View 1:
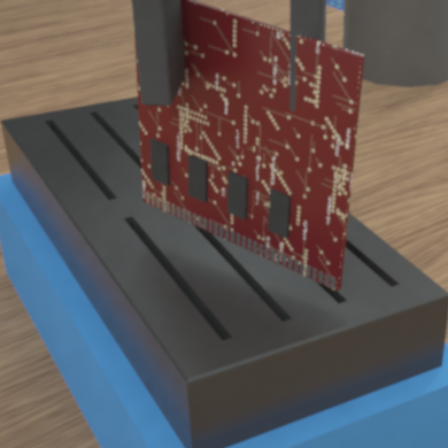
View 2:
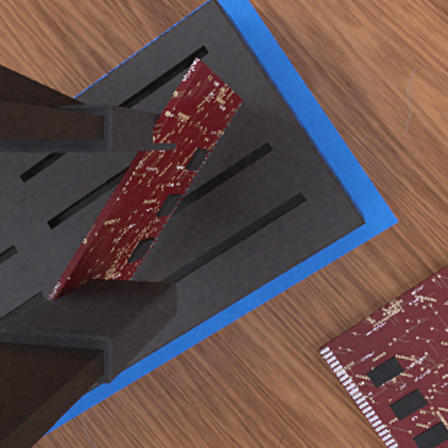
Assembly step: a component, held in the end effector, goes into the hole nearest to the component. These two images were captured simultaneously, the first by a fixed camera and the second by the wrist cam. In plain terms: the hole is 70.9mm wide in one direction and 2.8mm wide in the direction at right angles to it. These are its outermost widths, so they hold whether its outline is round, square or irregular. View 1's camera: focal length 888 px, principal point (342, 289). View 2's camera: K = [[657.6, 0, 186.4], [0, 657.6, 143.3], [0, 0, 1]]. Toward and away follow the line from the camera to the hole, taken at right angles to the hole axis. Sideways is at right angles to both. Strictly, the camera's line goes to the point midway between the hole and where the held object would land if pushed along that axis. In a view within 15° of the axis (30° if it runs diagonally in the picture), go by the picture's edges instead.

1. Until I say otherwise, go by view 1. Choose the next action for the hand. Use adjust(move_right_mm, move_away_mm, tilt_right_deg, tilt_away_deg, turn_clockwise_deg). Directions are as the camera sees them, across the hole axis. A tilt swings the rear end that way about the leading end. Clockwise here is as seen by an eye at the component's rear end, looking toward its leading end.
adjust(-2.5, 3.9, -3, 2, 25)
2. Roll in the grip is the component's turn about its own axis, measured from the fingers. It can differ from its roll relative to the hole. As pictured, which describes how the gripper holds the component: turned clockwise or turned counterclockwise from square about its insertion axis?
It's held turned clockwise from square.
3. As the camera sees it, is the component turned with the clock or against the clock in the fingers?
with
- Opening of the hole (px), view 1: (228, 257)
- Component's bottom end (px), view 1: (236, 243)
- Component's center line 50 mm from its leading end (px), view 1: (239, 72)
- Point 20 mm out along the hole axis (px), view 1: (225, 194)
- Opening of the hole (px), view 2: (170, 211)
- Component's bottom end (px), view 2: (176, 203)
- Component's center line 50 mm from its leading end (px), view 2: (124, 212)
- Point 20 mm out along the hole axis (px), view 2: (151, 219)
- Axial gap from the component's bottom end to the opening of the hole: 6.8 mm
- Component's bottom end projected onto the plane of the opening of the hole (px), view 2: (181, 201)
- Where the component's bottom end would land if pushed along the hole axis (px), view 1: (237, 263)
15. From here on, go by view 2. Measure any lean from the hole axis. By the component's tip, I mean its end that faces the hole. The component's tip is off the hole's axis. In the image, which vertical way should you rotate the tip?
Up
